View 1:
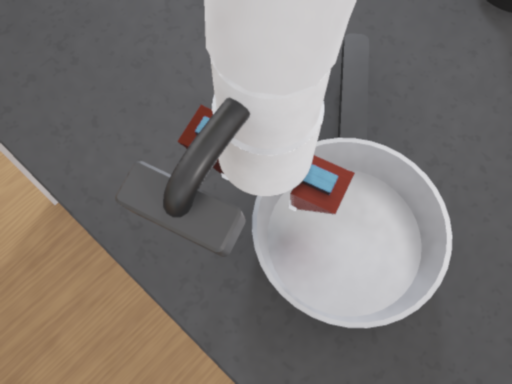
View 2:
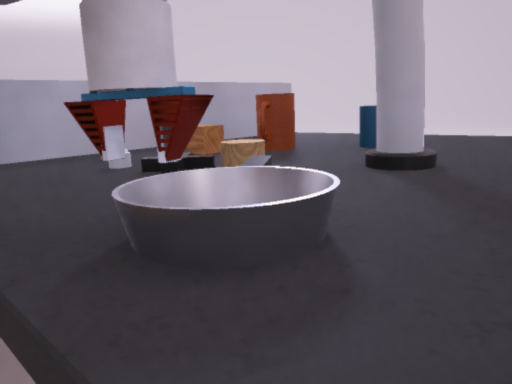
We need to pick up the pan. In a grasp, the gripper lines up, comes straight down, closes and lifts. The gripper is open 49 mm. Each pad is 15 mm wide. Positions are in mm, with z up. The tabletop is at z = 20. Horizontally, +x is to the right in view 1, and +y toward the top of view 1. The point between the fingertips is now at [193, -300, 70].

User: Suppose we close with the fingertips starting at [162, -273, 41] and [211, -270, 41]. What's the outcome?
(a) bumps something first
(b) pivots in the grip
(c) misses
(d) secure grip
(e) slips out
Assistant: a

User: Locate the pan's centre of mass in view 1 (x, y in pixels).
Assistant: [346, 225]
